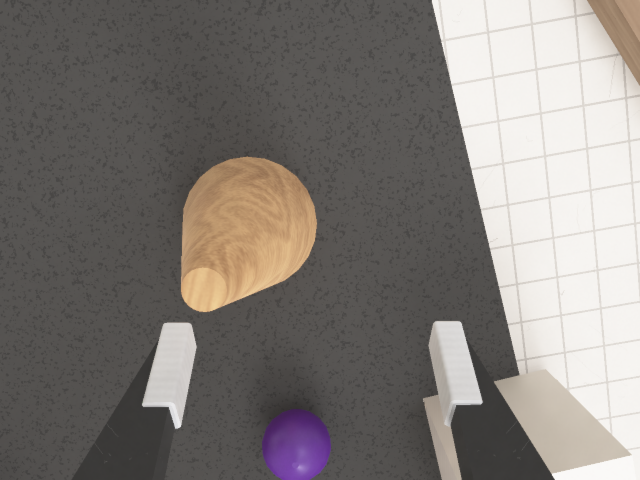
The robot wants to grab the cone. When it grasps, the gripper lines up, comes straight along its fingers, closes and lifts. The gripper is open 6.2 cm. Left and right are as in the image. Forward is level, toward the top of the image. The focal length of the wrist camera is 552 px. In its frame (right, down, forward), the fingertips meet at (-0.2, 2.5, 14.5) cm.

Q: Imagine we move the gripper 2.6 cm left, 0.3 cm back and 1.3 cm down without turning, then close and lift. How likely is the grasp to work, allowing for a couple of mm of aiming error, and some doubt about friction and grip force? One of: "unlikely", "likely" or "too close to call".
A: unlikely

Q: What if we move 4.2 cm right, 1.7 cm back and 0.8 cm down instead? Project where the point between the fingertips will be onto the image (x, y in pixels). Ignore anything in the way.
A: (459, 379)

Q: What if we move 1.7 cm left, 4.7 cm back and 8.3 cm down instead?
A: (273, 370)
